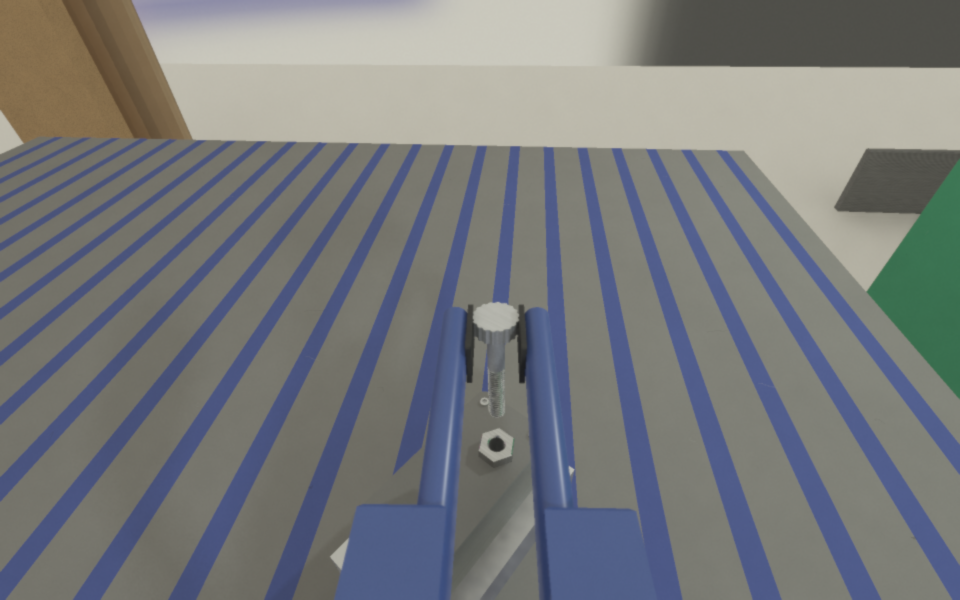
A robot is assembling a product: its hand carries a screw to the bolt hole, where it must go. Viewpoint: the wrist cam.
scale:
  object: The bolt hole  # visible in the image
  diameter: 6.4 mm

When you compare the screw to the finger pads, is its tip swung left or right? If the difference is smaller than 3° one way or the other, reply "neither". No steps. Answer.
neither
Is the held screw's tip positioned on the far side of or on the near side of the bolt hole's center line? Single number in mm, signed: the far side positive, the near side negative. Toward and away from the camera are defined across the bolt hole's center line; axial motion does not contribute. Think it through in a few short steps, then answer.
Tip at (496, 411), bolt hole at (496, 443)
Gap along the axis ≈ 20.7 mm
Pushed straight in, it lands at (496, 443)
Its miss has a component of 0.4 px to the far side
Scale that way ≈ 2.28 px/mm
Offset = 0.4 / 2.28 = 0.2 mm
=> 0.2
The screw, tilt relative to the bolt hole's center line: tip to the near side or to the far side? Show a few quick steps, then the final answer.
If it were straight, the screw would be seen about 35° from end-on
It's seen about 40° from end-on
Its back end leans 40 - 35 = 5° to the far side, so its tip points to the near side
=> near side
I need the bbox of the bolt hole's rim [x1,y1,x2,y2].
[488, 436, 504, 451]
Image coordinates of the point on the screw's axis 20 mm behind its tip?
(496, 372)
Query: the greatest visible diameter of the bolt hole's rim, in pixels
16
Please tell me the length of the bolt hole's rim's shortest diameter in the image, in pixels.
14
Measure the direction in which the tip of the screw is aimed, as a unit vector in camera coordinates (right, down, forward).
[0.03, 0.81, 0.59]
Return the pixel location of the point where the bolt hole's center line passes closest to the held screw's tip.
(496, 412)
